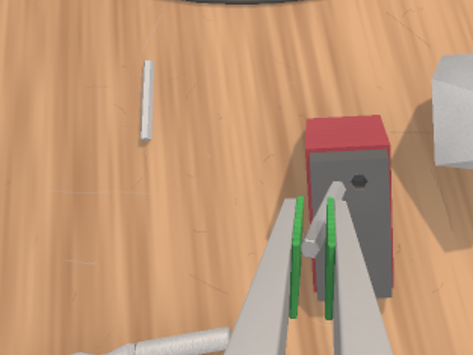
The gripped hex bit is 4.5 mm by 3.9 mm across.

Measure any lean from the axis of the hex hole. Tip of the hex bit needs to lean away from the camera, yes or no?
No
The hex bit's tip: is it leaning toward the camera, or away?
away
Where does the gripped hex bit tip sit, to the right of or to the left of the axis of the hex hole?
left
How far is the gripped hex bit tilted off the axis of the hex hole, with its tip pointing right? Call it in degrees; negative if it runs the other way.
12
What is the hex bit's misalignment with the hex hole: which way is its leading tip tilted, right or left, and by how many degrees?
Right, 12 degrees
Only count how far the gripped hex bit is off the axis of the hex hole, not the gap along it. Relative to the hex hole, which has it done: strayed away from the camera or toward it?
toward
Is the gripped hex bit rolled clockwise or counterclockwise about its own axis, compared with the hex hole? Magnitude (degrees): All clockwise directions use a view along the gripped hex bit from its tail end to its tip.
Hard to tell from this view: somewhere between 27° clockwise and 1° counterclockwise. A closer look or another angle would help.
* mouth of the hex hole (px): (359, 182)
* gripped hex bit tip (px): (337, 188)
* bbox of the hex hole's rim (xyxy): [351, 175, 367, 189]
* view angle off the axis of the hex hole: 27°
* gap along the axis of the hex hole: 27.8 mm
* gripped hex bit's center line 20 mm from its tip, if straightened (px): (341, 229)
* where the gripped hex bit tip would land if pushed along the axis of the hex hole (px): (333, 146)
